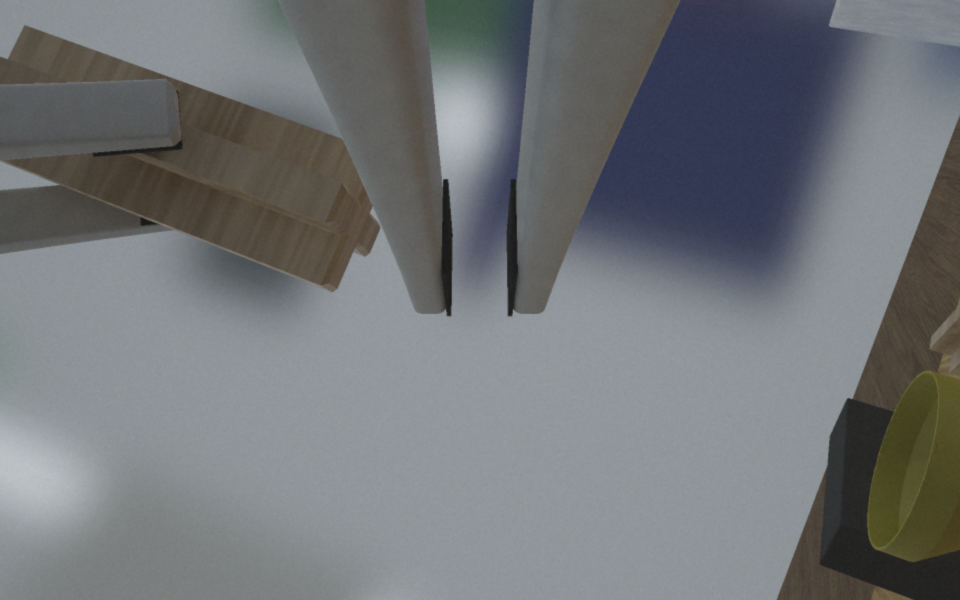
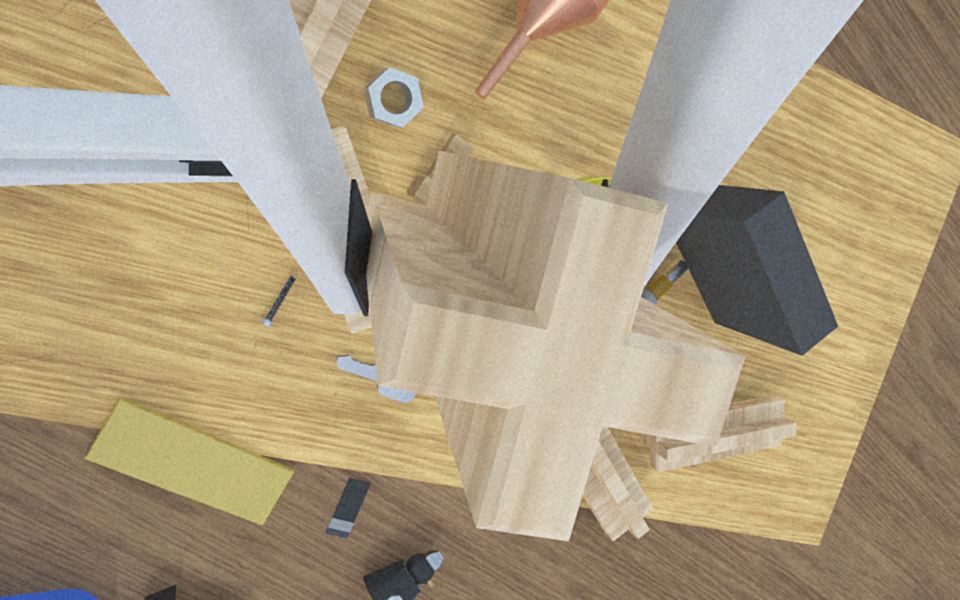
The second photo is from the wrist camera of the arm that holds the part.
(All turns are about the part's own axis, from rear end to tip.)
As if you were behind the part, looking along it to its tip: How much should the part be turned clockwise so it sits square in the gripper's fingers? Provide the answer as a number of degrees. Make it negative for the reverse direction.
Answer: -14
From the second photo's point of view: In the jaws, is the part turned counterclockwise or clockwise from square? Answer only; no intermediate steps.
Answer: Clockwise
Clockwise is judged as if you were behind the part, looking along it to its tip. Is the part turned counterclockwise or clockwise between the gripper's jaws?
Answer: Clockwise
